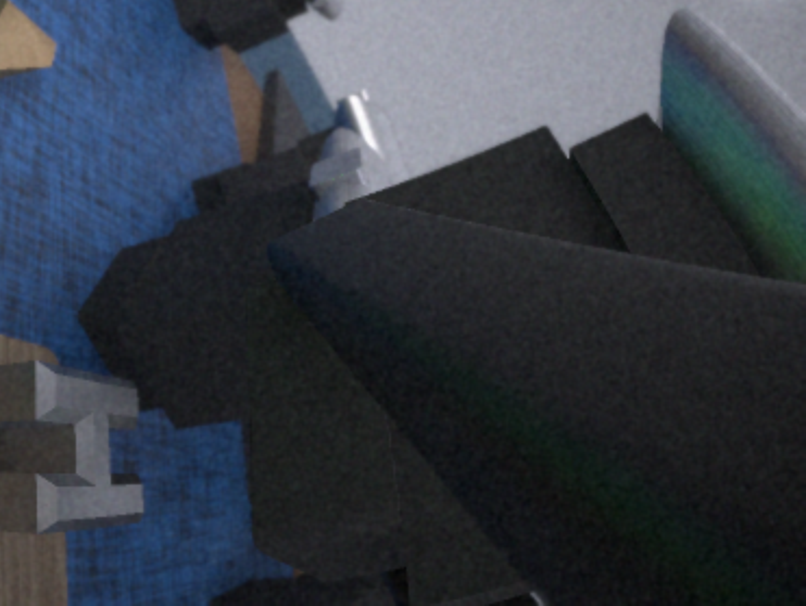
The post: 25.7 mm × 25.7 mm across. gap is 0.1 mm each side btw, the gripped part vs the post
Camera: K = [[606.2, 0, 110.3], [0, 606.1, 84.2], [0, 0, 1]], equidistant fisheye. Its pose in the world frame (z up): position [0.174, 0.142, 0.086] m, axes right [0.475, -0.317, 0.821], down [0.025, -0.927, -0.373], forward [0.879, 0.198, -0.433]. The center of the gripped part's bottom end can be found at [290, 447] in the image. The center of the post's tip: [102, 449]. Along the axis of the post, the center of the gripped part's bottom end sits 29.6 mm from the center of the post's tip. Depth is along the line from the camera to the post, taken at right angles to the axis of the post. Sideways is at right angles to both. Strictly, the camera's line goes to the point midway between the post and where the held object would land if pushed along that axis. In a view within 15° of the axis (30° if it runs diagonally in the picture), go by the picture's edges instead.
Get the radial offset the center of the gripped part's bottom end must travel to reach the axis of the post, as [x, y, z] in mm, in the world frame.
[1.5, 2.5, 0.0]

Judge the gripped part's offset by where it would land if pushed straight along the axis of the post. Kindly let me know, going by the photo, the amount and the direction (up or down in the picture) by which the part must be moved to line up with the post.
Up, 2.9 mm

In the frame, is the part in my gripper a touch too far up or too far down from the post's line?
down

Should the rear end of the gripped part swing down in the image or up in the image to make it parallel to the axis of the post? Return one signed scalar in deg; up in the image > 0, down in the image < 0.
-1

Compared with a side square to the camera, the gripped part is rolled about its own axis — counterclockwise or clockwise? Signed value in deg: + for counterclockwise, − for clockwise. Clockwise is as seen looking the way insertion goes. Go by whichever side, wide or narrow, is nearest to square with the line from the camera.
-21

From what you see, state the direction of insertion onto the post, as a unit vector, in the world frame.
[0.00, 0.00, -1.00]

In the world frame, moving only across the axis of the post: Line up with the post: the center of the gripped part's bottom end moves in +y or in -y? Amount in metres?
+y, 0.0025 m

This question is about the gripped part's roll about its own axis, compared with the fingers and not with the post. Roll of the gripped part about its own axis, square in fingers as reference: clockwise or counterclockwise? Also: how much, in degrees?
Counterclockwise, 29 degrees

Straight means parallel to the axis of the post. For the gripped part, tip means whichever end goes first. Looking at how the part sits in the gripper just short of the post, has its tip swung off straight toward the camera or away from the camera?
Its tip has swung 5° toward the camera.

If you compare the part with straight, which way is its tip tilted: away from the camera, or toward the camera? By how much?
Toward the camera, 5 degrees

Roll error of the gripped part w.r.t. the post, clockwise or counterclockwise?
Clockwise
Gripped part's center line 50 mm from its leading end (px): [658, 322]
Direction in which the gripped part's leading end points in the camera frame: [-0.87, 0.35, 0.35]
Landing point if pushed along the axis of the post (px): [102, 467]
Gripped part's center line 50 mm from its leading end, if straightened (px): [671, 327]
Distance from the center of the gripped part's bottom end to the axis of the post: 0.0029 m
